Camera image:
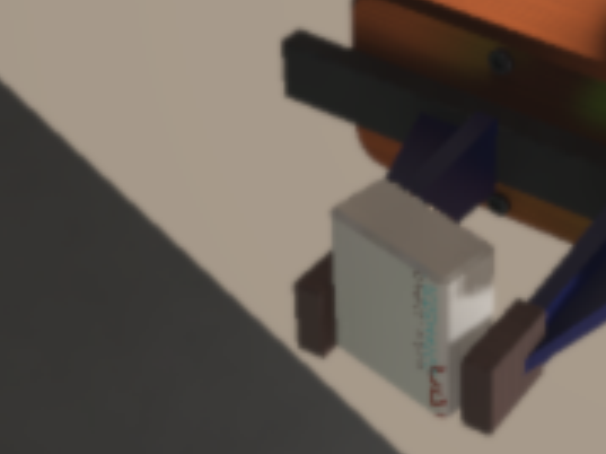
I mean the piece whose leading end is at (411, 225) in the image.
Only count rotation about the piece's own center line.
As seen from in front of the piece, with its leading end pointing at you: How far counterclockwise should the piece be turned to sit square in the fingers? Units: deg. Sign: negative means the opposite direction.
+10

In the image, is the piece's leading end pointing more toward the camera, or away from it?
toward

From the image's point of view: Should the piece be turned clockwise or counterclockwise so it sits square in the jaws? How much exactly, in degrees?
counterclockwise, 10°
